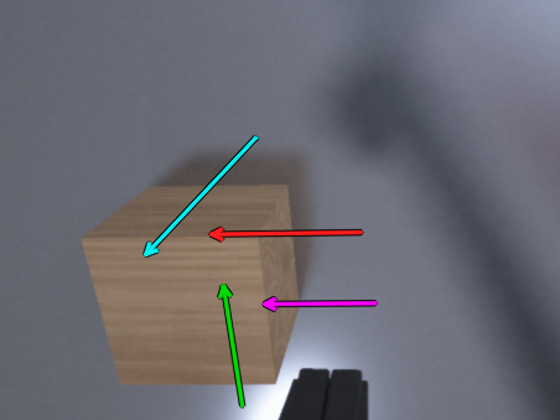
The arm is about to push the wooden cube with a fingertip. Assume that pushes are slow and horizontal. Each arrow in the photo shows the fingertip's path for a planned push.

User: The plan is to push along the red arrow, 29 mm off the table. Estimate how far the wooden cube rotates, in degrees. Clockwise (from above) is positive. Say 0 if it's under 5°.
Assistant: -27
